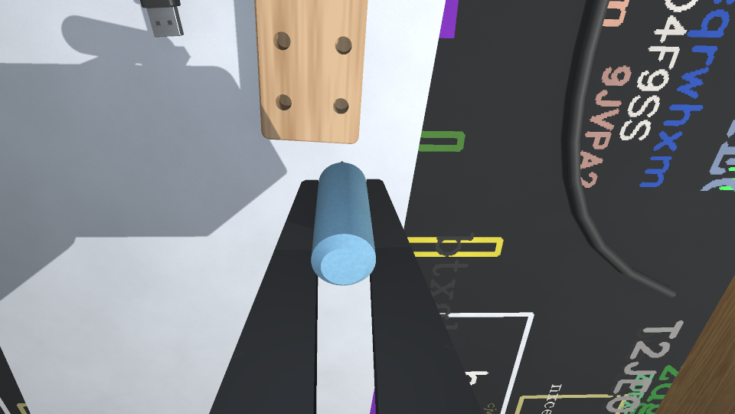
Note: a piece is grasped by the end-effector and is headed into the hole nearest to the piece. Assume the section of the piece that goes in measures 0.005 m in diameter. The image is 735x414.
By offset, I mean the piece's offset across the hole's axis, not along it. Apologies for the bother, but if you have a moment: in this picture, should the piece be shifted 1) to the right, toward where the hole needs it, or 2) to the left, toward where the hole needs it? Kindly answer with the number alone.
2
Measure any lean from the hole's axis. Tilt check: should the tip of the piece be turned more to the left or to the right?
right
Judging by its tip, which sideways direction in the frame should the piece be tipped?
Right
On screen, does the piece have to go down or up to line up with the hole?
Down
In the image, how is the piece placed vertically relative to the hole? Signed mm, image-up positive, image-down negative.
+2.3 mm
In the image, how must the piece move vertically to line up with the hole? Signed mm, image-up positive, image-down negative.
-2.3 mm
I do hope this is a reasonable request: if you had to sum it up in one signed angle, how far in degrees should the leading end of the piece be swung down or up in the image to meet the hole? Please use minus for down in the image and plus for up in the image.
-2°
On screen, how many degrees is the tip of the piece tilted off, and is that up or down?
2°, up
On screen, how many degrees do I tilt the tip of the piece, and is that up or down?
2°, down
